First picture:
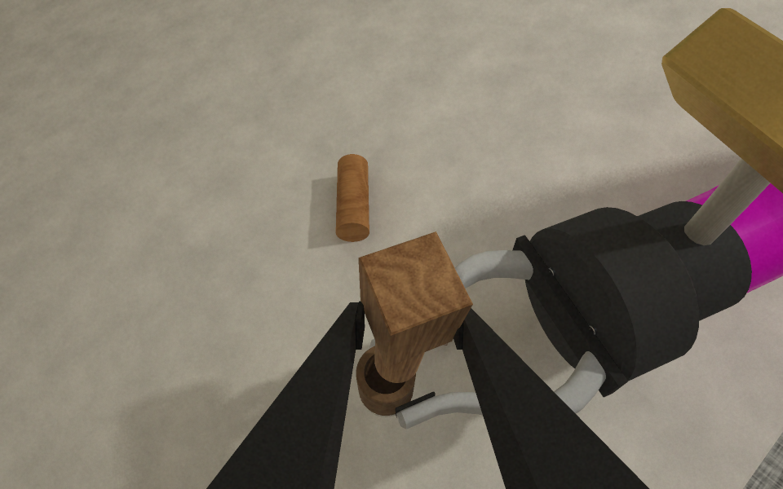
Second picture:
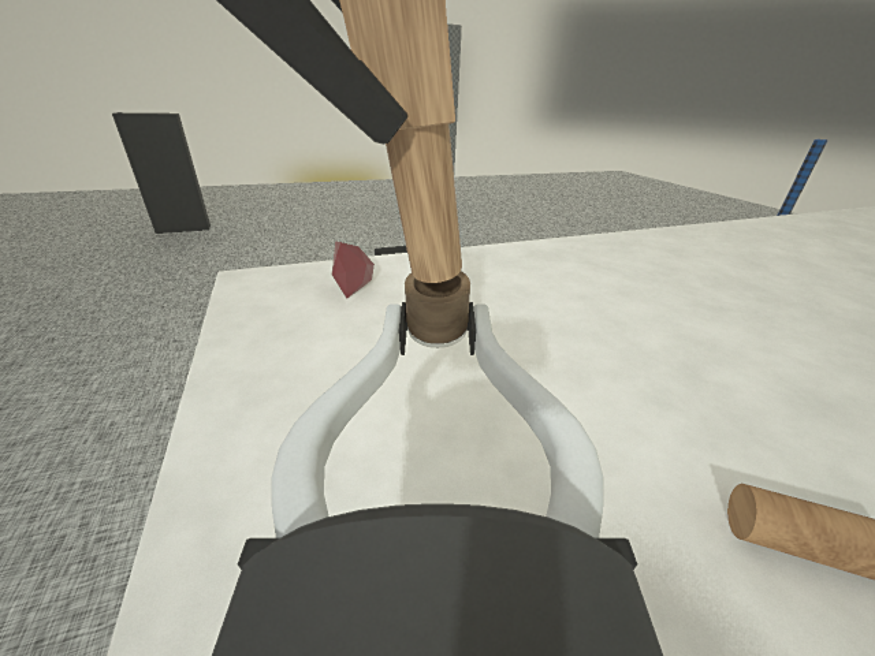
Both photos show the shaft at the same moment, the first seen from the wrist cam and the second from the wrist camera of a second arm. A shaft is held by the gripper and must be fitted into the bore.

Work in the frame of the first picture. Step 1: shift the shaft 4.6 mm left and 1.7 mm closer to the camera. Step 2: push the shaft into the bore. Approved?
No. Swing the shaft's rear end 2.1° left and 6.8° farther from the camera, pivoting on its tip. Then make that move, and slide it straight in.
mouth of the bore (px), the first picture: (385, 371)
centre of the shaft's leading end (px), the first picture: (397, 360)
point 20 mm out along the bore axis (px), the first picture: (385, 355)
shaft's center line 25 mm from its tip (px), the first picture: (400, 343)
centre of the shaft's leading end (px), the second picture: (436, 267)
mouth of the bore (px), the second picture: (437, 282)
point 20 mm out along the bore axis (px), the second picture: (437, 237)
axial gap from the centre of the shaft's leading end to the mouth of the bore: 10.3 mm
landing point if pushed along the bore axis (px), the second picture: (436, 290)
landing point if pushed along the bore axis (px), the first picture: (396, 368)
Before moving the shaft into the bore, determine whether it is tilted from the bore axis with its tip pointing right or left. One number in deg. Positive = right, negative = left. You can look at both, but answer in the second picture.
+7.1
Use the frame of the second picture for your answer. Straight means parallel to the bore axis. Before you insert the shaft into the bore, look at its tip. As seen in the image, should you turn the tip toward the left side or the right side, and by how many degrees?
The left side, 7.1 degrees
